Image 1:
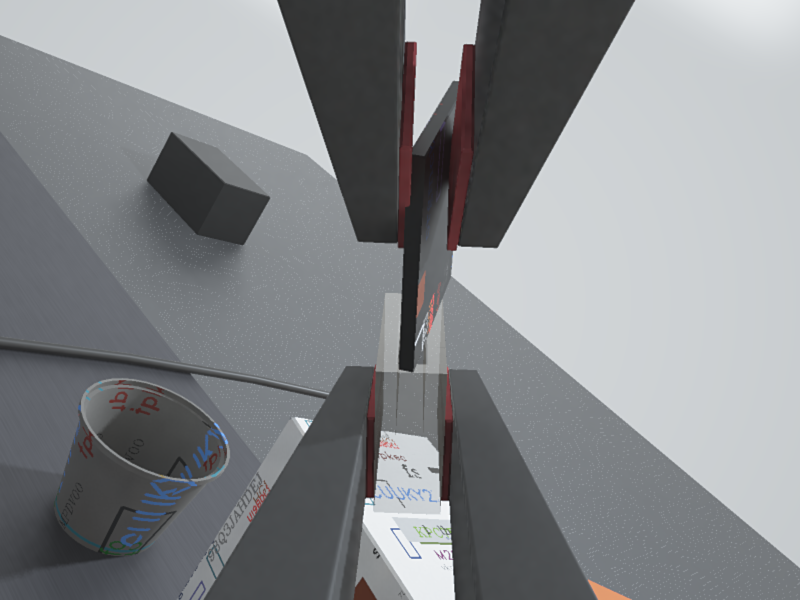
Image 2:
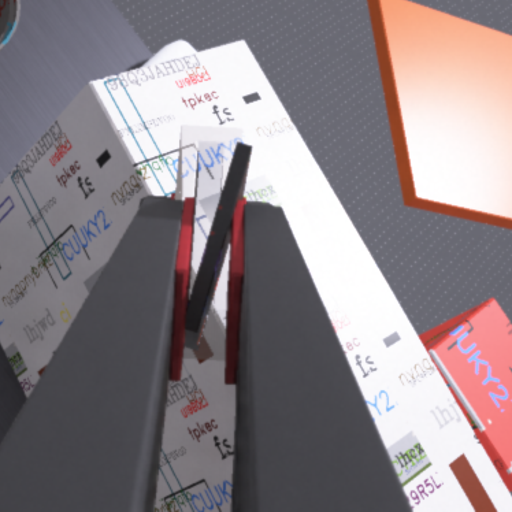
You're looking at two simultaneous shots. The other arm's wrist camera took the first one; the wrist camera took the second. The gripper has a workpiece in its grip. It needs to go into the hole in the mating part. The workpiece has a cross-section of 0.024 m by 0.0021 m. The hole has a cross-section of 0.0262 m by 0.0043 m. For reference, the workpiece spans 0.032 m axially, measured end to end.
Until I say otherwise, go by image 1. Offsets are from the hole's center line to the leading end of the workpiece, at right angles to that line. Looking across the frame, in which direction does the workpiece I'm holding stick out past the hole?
To the right.
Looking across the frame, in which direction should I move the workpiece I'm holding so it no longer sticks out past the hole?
To the left.
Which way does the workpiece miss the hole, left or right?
right
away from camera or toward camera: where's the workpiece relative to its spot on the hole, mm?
toward camera, 12.8 mm
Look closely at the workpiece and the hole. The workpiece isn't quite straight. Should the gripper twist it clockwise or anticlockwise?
anticlockwise
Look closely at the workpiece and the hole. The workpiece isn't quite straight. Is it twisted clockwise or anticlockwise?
clockwise
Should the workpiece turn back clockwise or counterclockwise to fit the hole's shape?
counterclockwise
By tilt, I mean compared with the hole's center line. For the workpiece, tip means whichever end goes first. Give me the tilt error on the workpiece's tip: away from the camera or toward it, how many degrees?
Away from the camera, 15°
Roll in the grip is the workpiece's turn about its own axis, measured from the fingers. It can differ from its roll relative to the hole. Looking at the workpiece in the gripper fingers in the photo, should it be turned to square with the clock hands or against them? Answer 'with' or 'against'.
against
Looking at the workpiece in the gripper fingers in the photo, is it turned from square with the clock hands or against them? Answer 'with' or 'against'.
with
